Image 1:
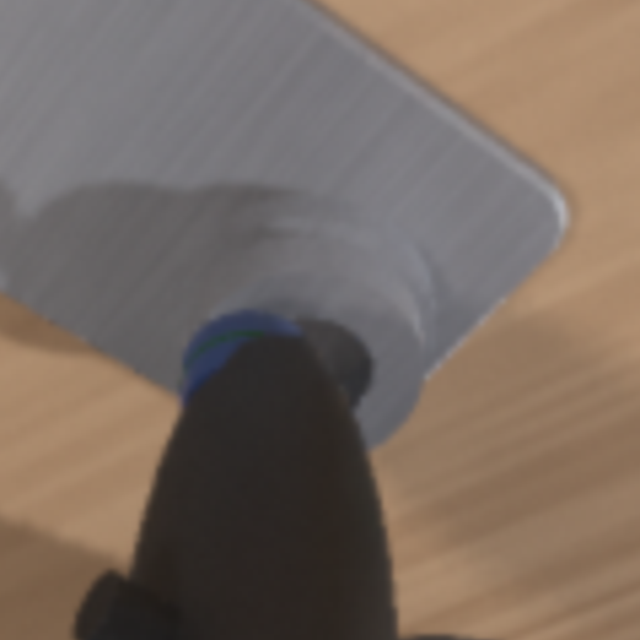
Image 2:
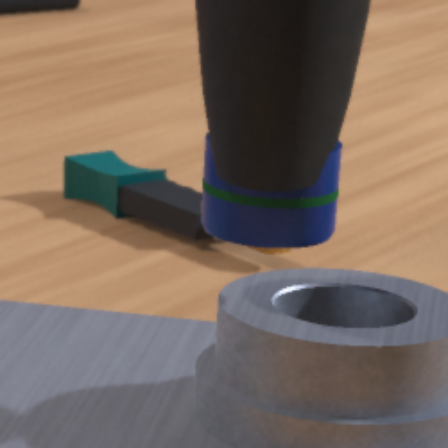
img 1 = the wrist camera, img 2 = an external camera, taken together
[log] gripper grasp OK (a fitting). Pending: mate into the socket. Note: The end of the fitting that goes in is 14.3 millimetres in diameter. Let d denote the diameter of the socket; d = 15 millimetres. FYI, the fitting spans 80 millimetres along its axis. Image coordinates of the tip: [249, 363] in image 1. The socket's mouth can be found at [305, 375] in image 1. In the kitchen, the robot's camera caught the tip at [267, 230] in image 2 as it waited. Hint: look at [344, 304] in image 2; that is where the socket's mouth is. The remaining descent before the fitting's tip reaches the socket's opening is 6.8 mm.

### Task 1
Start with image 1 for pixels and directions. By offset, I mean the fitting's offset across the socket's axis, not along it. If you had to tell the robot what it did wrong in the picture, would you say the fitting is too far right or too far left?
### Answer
I'd say it's too far left.
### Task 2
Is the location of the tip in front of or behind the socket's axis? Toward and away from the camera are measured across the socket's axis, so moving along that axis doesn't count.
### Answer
In front
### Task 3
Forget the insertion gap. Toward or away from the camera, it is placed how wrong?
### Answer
Too much toward the camera
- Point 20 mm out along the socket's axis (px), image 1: [309, 491]
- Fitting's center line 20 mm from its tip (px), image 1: [249, 485]
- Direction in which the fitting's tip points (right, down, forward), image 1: [0.00, -0.66, 0.75]
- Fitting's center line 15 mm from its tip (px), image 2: [277, 88]
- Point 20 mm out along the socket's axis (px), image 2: [360, 117]
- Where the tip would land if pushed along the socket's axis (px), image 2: [263, 292]
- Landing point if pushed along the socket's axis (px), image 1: [249, 326]
